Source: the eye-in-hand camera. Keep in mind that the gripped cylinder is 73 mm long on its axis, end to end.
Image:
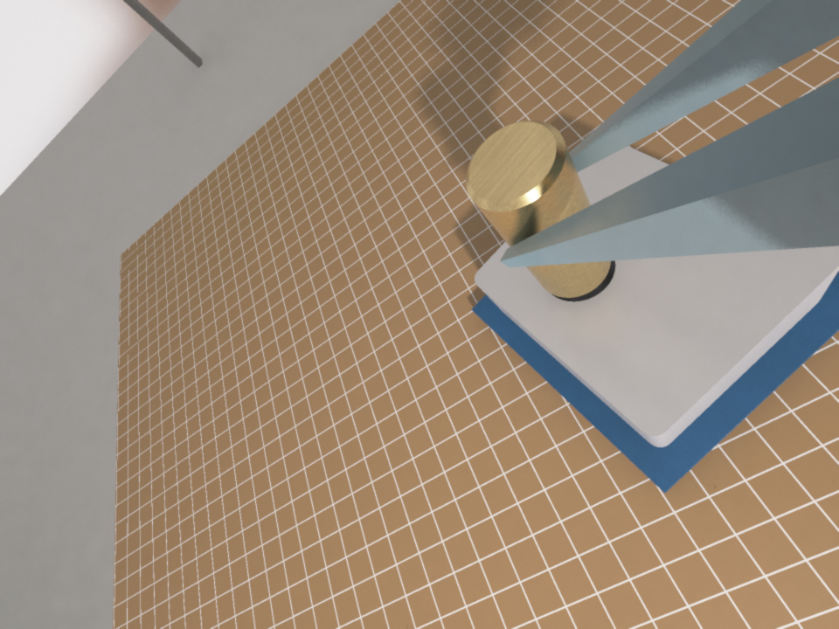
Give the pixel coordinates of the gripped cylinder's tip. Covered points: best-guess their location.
(573, 265)
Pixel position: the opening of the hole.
(577, 268)
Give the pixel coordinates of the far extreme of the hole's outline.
(563, 241)
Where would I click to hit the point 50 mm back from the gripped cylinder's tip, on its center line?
(535, 203)
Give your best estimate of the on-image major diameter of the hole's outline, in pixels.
76 px
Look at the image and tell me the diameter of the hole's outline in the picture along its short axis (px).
63 px
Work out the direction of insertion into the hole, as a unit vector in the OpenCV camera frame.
[0.49, 0.34, 0.80]
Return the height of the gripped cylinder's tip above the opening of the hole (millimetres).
4.9 mm
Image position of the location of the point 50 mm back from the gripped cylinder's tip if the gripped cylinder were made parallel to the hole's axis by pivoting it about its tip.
(540, 198)
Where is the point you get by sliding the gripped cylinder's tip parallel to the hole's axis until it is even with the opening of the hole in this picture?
(575, 270)
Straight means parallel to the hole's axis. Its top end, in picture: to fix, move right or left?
right
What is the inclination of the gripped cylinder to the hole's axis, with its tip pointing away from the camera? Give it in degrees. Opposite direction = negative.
1
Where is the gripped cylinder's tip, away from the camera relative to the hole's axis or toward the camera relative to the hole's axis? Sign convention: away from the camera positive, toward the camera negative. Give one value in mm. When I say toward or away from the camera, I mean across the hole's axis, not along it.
-0.6
